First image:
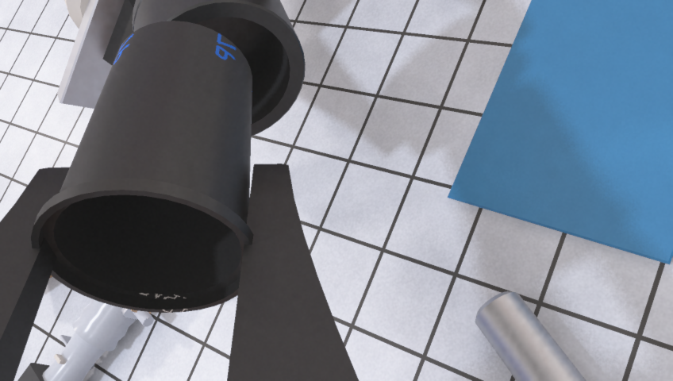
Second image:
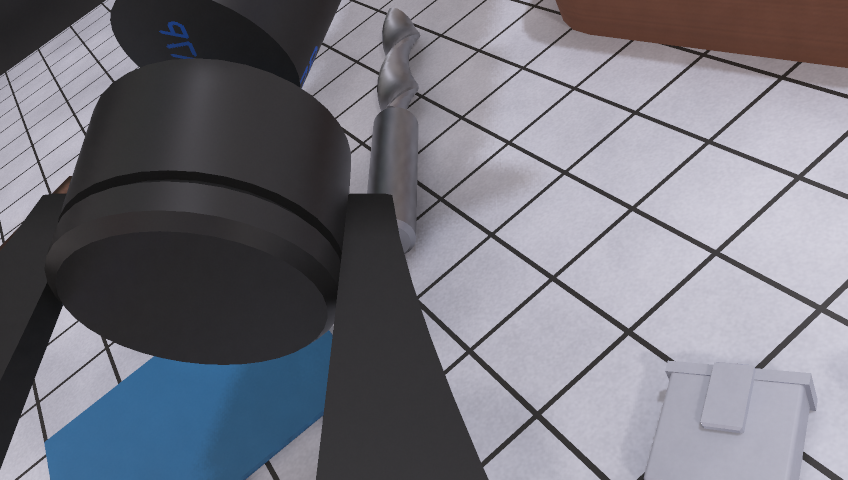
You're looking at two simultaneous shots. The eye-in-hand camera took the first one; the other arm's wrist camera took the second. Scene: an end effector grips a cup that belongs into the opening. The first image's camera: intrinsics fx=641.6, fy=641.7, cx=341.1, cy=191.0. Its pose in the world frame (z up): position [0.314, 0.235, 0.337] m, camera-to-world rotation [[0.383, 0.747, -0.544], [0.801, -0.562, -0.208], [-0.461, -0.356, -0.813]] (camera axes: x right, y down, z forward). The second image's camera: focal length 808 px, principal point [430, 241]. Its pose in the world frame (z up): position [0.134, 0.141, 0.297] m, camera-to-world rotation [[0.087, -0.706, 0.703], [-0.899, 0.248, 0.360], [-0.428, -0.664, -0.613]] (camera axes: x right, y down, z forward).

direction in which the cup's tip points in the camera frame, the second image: [-0.24, 0.88, -0.41]
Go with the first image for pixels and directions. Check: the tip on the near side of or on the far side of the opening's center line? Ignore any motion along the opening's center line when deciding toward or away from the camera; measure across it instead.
near side
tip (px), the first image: [185, 76]
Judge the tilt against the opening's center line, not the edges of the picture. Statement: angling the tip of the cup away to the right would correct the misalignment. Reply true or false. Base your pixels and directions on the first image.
false
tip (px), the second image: [206, 58]
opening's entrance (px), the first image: [225, 77]
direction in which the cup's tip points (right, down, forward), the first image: [-0.02, -0.77, 0.64]
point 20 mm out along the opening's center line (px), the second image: [244, 48]
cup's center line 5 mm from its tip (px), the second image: [220, 28]
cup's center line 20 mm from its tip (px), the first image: [169, 155]
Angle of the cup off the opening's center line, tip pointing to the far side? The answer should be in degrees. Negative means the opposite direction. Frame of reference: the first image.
-6
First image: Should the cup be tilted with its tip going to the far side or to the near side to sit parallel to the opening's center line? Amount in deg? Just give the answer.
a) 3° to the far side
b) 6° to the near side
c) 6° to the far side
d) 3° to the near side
c
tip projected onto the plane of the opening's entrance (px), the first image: [181, 57]
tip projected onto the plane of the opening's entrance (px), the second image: [197, 98]
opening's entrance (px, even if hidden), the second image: [225, 151]
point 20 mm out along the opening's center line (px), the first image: [242, 136]
